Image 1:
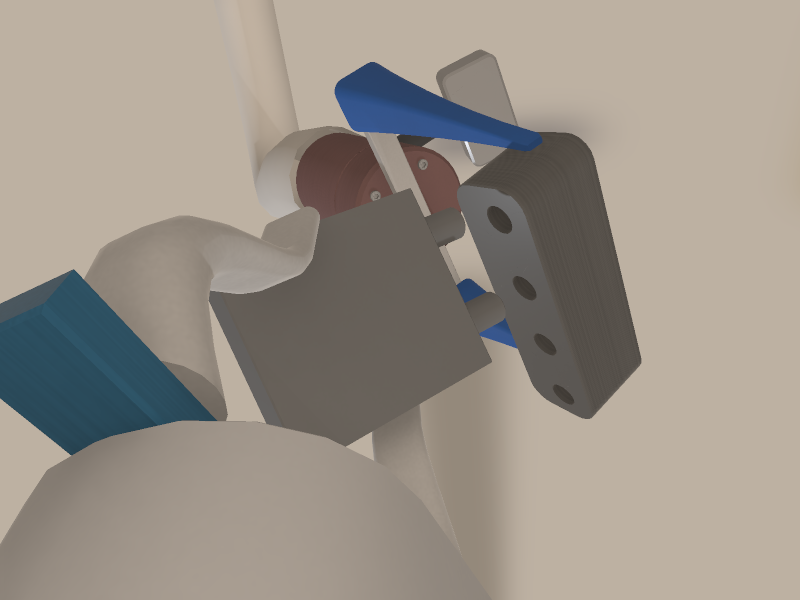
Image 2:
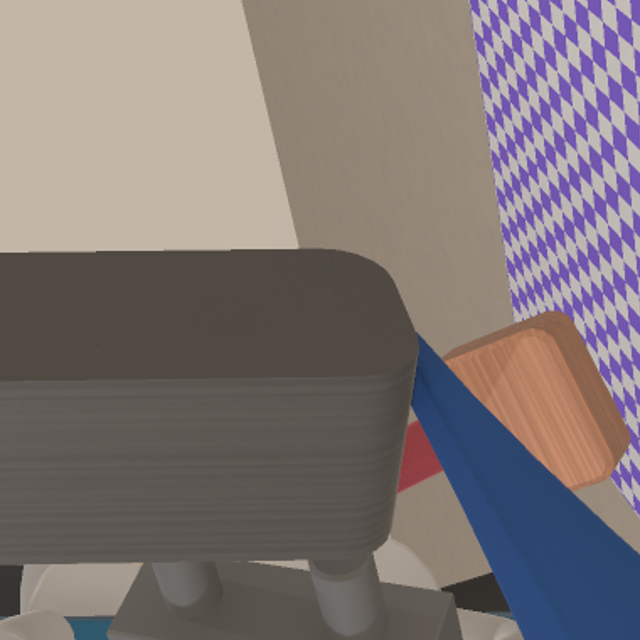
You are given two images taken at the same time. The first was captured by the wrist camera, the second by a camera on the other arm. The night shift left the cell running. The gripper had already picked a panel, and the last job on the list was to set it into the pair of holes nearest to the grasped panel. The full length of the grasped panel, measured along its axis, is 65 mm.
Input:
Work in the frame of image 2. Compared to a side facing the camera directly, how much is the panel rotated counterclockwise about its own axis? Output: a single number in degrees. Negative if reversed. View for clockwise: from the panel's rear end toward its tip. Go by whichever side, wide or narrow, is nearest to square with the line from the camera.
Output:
32

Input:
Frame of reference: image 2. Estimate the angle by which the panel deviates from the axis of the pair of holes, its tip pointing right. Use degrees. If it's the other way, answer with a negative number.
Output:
-16

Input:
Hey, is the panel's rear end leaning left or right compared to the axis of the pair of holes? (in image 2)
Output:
Right

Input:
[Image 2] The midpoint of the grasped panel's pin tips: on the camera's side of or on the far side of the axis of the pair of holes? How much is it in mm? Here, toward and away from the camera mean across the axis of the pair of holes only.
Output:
Far side, 4 mm

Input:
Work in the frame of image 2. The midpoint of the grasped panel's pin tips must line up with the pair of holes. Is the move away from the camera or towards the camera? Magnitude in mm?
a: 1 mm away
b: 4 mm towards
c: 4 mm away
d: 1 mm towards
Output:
b

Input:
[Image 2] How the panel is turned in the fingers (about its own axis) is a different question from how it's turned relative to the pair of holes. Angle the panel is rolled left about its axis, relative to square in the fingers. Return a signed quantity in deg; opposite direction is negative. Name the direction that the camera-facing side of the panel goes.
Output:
29

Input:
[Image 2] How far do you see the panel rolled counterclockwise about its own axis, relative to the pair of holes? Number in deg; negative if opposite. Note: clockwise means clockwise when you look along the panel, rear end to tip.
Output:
29

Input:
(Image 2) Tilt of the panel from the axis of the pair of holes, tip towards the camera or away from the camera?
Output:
Towards

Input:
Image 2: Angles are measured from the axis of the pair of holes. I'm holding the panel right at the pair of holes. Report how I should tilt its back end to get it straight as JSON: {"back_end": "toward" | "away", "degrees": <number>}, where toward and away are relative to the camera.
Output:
{"back_end": "toward", "degrees": 3}
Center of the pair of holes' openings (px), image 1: (512, 255)
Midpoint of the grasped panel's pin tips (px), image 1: (475, 264)
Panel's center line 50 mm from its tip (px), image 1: (309, 340)
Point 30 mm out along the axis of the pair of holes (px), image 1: (438, 321)
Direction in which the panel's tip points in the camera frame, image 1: [0.81, -0.38, 0.44]
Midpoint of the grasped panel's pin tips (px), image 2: (253, 541)
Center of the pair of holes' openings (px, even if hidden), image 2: (200, 476)
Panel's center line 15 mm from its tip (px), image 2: (275, 618)
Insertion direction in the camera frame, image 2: [0.00, -0.88, -0.48]
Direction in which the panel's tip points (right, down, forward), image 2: [-0.28, -0.84, -0.47]
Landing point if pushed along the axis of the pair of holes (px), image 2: (260, 461)
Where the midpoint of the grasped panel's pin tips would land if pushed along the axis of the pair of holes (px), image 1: (511, 233)

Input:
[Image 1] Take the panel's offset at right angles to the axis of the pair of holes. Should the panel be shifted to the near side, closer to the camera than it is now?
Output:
No

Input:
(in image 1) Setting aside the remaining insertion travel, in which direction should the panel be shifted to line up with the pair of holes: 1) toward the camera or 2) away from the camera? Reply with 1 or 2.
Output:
2

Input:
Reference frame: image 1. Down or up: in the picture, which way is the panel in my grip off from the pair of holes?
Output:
up

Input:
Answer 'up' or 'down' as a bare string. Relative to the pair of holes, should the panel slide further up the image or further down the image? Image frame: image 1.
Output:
down
